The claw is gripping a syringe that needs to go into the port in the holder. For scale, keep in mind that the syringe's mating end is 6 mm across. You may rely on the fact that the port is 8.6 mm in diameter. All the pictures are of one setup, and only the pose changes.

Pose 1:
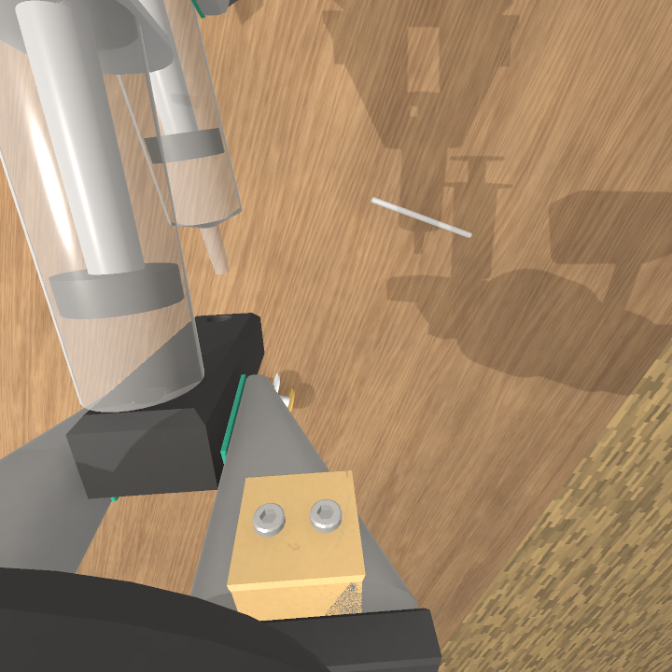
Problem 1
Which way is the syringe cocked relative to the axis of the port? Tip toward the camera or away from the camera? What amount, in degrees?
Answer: 11 degrees away
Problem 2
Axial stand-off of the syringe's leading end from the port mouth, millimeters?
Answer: 16.1 mm

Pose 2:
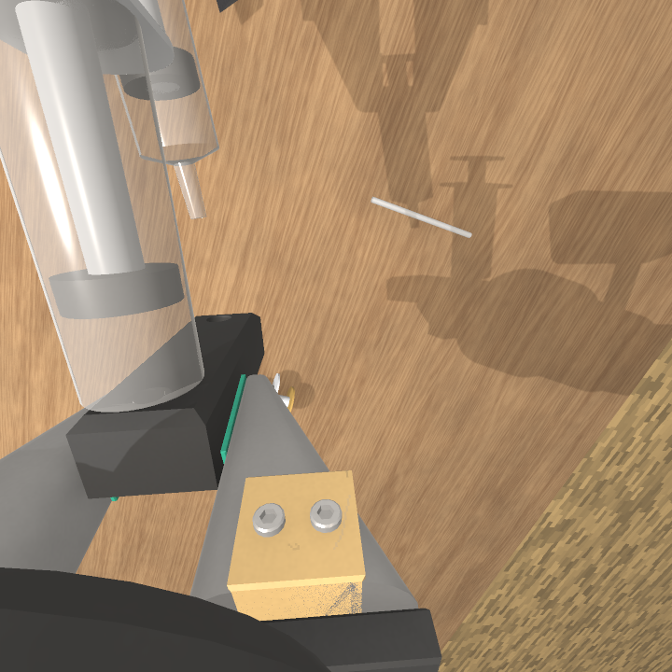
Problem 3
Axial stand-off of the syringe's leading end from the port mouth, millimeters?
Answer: 33.2 mm

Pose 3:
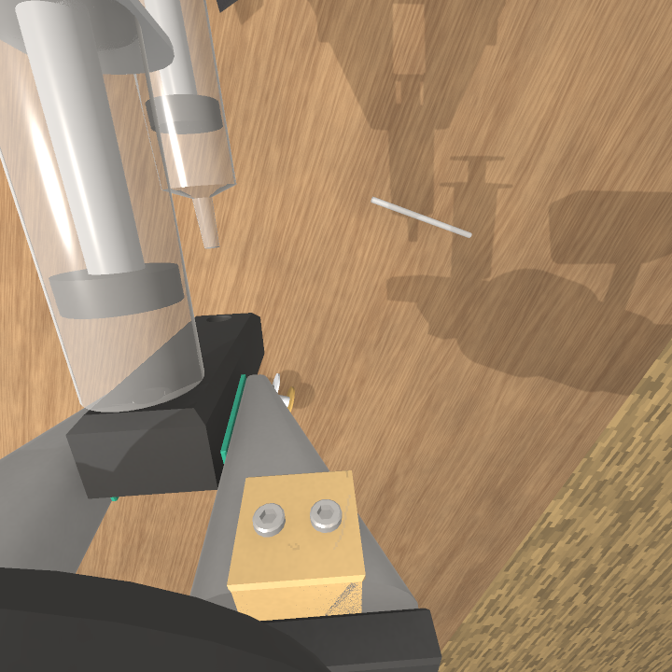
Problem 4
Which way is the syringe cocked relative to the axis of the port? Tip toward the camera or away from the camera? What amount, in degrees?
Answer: 2 degrees away
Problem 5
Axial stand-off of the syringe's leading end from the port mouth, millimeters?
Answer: 23.9 mm

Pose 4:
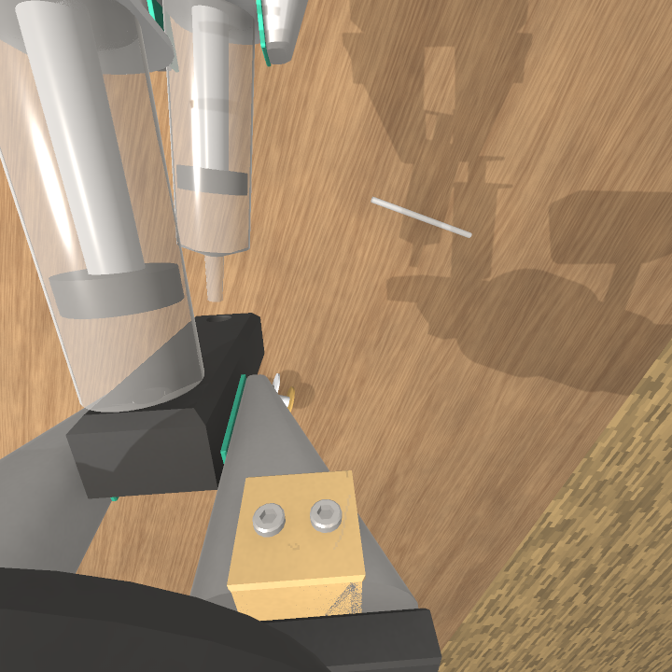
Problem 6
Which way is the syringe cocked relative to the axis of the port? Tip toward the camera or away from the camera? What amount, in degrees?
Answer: 7 degrees away
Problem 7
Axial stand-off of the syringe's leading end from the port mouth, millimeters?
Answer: 7.0 mm

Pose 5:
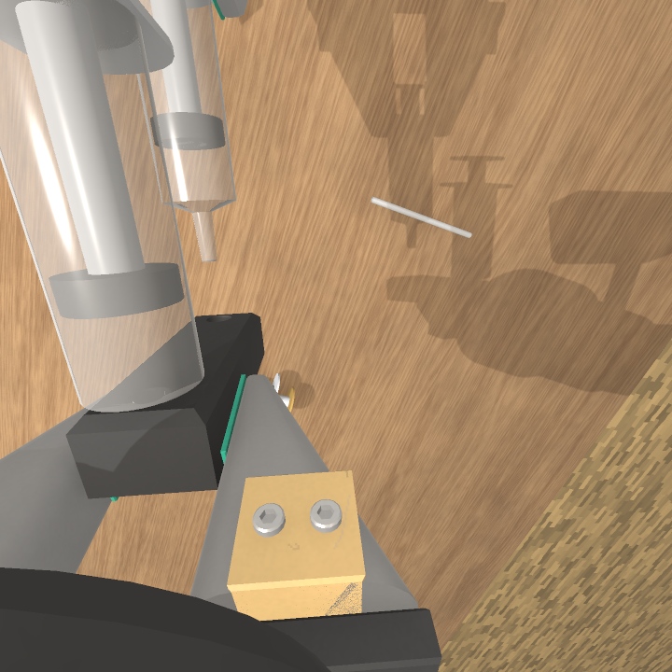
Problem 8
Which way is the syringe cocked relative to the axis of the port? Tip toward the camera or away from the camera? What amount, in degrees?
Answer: 0 degrees
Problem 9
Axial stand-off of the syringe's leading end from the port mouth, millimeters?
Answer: 19.7 mm

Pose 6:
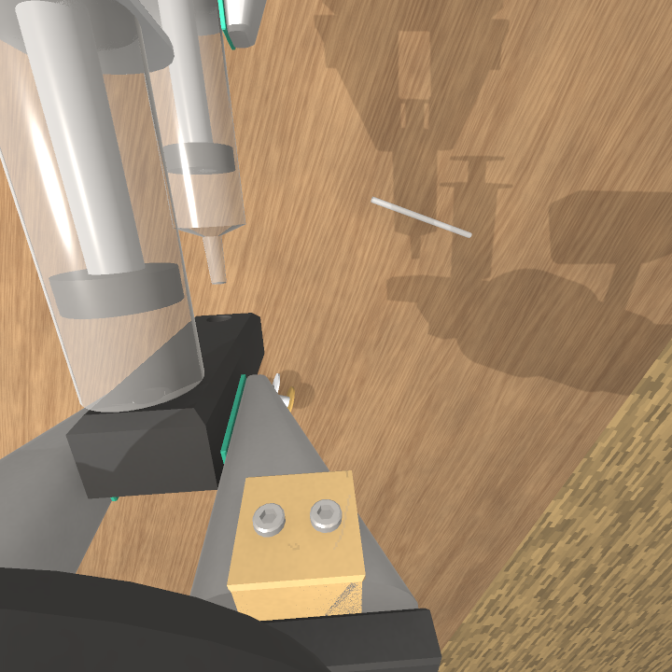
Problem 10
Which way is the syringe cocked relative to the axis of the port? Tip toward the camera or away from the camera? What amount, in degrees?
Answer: 0 degrees
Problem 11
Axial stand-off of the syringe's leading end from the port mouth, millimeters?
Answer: 12.4 mm

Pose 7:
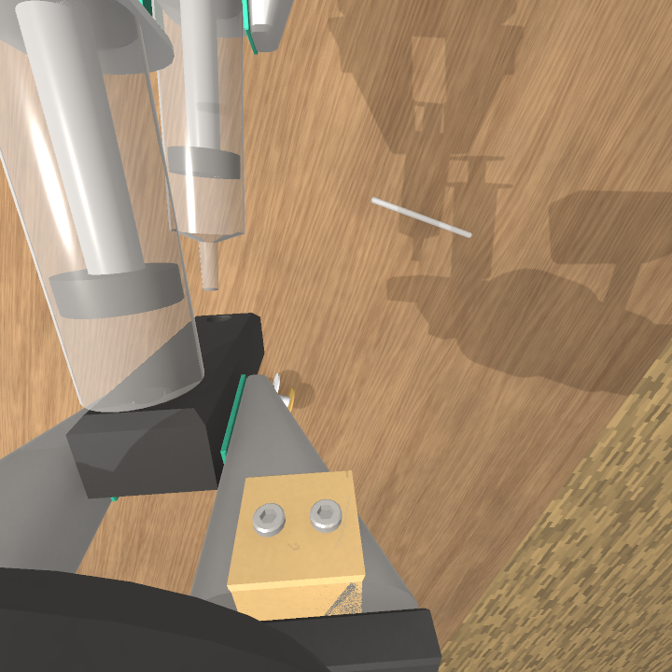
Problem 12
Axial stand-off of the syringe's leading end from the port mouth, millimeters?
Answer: 11.1 mm

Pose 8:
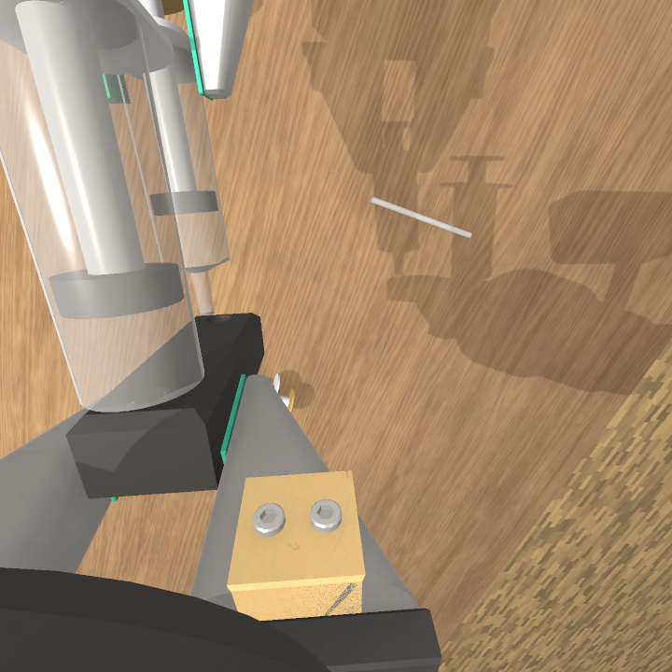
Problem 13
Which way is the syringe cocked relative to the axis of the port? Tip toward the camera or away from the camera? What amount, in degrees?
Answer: 0 degrees
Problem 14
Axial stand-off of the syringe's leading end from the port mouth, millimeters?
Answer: 0.8 mm
